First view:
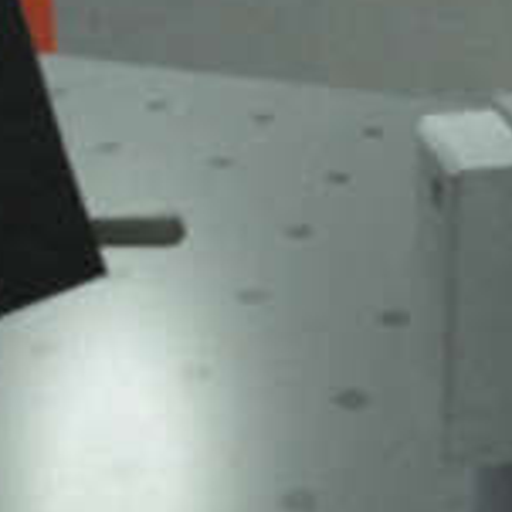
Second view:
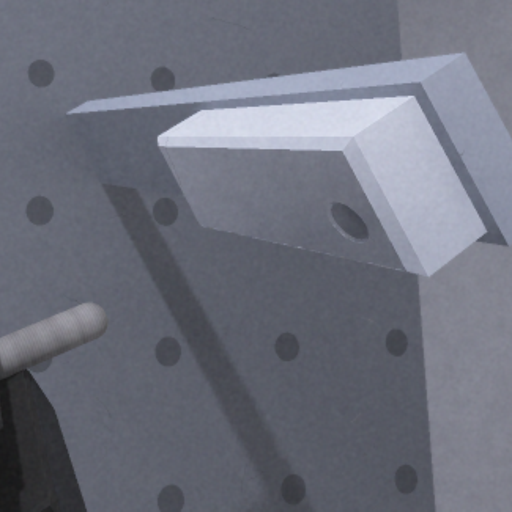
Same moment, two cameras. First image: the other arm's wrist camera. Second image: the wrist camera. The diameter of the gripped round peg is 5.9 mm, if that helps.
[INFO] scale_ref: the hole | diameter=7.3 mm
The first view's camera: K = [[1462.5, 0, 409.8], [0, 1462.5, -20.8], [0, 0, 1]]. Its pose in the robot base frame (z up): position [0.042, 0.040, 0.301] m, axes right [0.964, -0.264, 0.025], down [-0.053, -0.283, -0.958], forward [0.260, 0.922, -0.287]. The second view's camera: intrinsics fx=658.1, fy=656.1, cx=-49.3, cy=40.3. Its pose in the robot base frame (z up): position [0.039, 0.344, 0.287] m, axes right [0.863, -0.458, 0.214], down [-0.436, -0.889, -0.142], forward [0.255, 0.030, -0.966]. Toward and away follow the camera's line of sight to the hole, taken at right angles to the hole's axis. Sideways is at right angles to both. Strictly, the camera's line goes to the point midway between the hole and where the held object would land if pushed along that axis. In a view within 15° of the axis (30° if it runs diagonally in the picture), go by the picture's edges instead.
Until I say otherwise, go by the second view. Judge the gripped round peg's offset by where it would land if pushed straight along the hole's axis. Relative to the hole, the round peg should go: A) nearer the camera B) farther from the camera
A

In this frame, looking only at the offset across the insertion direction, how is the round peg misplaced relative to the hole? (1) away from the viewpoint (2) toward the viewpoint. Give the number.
1

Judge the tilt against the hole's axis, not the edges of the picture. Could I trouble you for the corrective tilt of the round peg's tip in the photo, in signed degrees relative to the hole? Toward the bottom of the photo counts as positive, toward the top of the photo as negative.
-9.4°
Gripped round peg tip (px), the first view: x=185, y=230
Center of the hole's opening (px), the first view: x=436, y=195
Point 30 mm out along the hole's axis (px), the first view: x=282, y=210
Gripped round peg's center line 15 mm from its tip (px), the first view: x=105, y=232
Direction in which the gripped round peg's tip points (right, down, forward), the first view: [1.00, -0.01, 0.09]
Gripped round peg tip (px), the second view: x=105, y=314
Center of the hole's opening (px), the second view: x=347, y=222
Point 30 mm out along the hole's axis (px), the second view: x=222, y=311
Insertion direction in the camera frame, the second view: [0.86, -0.44, 0.26]
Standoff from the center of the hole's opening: 47.1 mm
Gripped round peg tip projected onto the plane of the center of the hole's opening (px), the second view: x=302, y=181
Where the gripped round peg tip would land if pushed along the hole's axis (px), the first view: x=424, y=207

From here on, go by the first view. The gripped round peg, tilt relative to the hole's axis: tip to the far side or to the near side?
Near side

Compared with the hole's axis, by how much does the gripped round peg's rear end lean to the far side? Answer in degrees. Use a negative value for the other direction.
9.4
